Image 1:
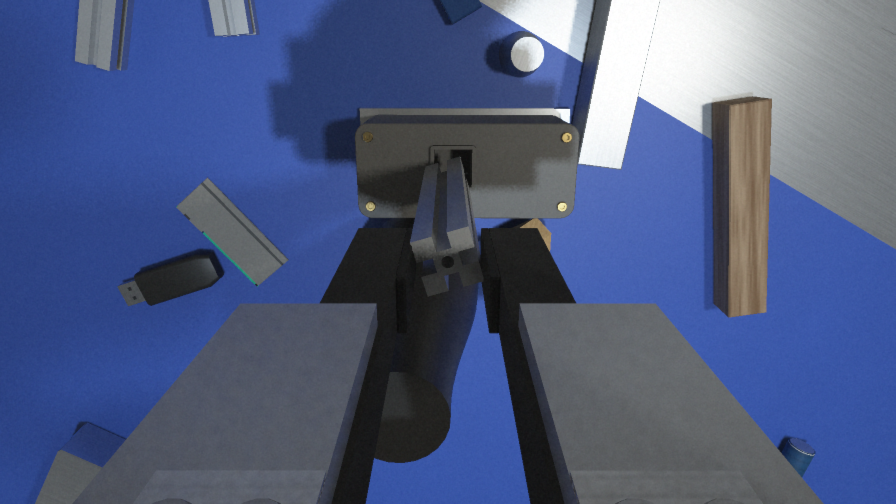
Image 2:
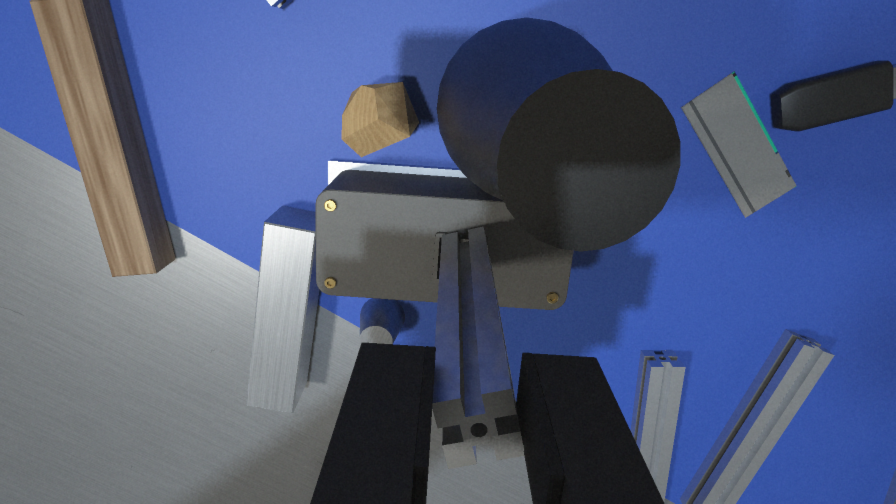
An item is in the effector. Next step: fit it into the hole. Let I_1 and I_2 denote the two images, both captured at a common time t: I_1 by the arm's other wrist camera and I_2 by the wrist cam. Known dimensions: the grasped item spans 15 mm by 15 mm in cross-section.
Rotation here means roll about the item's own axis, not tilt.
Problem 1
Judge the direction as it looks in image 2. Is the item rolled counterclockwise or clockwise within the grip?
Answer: Counterclockwise

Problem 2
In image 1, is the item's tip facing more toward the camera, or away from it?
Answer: Away

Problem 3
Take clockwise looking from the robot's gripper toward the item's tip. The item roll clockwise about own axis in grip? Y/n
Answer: No

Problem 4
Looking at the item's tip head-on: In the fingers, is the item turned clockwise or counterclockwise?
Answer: Clockwise

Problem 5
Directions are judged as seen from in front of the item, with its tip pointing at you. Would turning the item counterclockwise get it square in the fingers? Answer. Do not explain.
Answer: Yes
